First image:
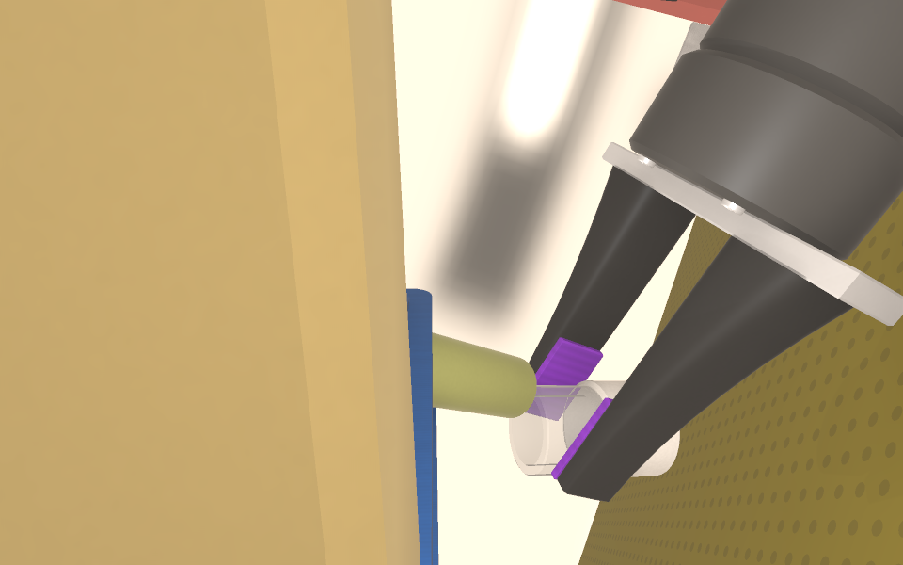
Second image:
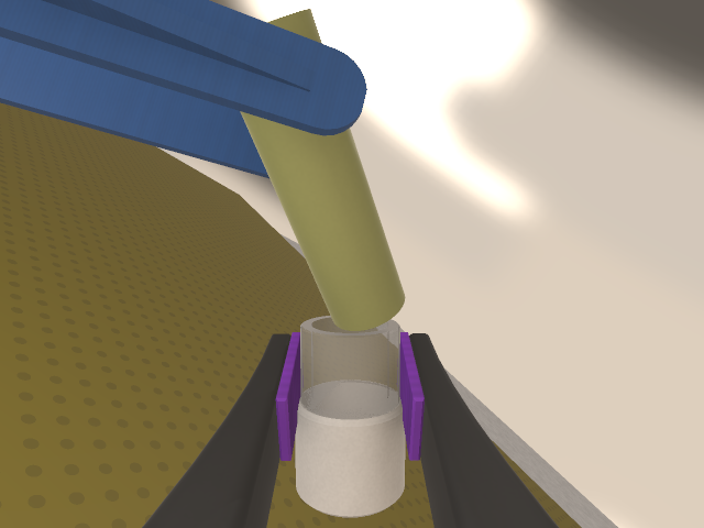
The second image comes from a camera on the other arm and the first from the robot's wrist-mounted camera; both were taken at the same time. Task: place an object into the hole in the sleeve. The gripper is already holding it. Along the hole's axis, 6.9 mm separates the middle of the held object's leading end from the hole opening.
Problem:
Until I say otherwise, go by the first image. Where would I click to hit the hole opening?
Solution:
(526, 429)

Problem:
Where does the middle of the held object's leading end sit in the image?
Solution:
(510, 386)

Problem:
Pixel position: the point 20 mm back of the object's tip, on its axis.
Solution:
(465, 377)

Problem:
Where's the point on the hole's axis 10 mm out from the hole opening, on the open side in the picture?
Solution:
(494, 430)

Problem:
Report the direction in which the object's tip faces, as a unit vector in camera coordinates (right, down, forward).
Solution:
[0.65, 0.26, 0.72]

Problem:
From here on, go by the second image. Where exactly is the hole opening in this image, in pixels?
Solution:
(350, 323)

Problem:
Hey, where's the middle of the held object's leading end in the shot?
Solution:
(368, 305)

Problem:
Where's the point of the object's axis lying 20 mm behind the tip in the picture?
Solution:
(338, 228)

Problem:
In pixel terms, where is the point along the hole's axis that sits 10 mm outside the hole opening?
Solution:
(350, 284)

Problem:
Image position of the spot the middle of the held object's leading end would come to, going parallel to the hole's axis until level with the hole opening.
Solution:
(367, 335)

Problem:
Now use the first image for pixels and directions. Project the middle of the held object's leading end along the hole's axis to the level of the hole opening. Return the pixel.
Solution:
(532, 387)

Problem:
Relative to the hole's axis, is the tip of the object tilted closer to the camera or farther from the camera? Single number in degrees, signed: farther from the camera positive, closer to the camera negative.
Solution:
+30

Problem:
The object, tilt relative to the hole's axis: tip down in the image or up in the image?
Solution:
Down

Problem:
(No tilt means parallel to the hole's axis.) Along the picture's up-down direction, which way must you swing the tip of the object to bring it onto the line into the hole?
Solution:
Upward

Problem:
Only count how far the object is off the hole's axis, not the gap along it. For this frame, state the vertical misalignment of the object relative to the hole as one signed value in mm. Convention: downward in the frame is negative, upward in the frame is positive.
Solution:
+11.9 mm

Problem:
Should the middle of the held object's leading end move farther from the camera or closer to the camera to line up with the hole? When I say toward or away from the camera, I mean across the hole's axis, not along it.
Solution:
Farther

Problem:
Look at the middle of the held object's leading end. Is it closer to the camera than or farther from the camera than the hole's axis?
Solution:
Closer
